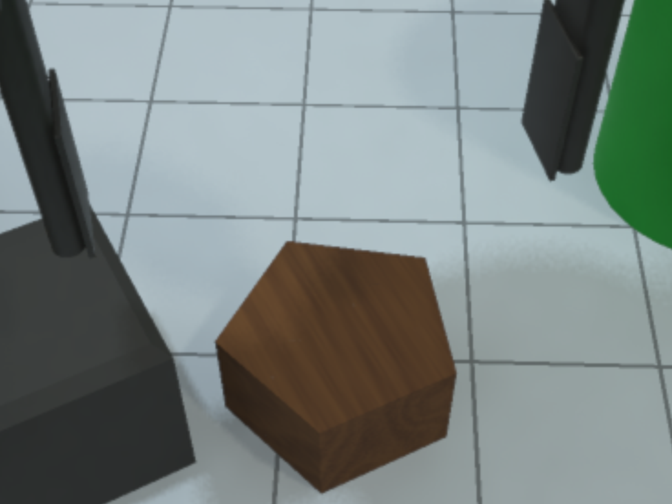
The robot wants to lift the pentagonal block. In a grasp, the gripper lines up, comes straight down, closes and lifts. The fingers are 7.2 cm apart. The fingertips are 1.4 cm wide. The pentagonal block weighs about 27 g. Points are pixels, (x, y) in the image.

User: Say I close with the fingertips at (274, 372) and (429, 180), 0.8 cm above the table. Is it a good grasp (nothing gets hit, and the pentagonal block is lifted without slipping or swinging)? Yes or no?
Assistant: No
